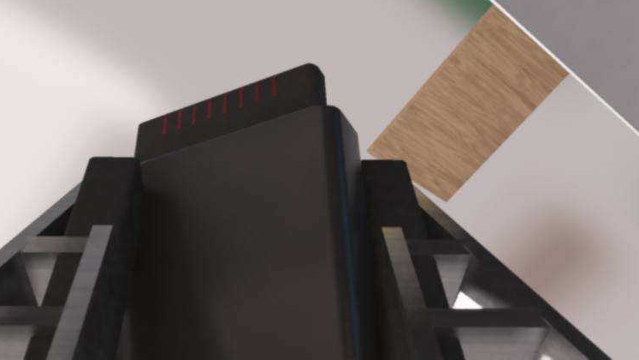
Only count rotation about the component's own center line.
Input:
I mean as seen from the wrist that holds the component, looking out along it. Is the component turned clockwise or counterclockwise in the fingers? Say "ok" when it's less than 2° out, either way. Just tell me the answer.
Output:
Counterclockwise
